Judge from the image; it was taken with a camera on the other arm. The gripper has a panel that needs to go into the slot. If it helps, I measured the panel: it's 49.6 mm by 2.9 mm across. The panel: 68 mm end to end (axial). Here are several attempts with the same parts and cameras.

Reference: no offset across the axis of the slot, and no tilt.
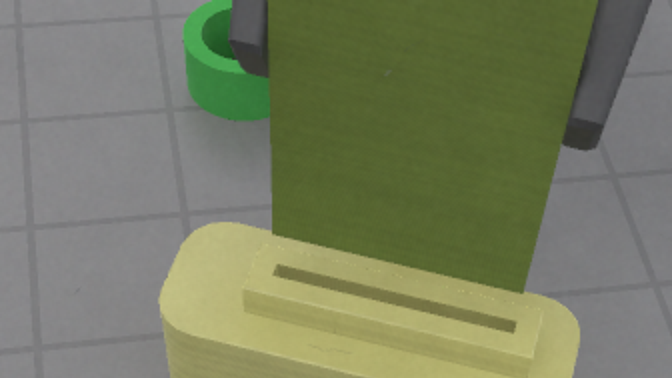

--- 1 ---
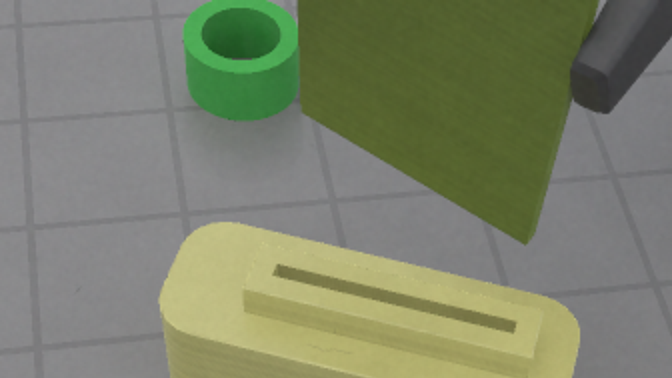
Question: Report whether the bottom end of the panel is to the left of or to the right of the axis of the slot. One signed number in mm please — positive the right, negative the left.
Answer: +1

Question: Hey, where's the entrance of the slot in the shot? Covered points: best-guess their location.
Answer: [394, 298]
